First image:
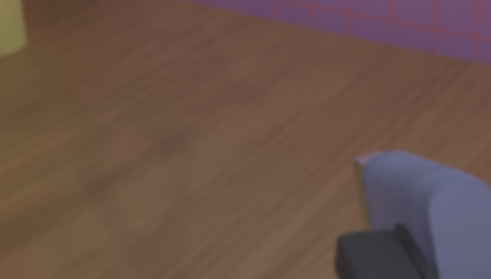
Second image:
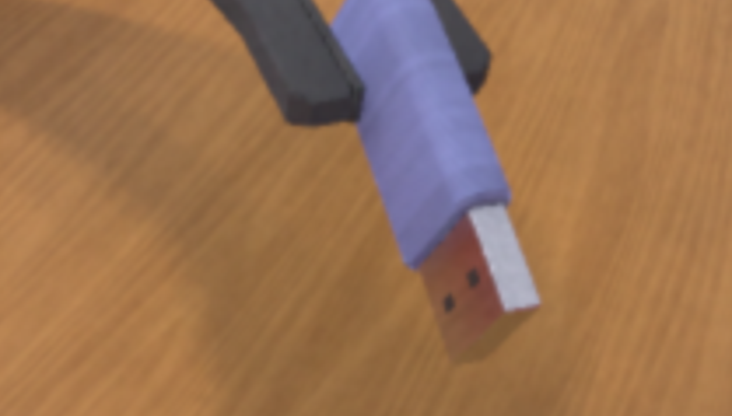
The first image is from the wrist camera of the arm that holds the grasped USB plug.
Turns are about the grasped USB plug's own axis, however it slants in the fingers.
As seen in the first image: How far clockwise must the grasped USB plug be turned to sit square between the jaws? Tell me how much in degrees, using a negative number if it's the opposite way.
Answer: 11
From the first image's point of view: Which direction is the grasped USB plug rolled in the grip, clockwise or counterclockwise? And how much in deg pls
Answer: Counterclockwise, 11 deg
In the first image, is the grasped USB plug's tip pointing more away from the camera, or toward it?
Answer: Away
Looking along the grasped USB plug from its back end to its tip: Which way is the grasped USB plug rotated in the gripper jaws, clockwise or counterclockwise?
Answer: Counterclockwise
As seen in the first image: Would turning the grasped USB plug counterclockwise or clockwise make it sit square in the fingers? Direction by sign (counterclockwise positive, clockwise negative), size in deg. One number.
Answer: -11
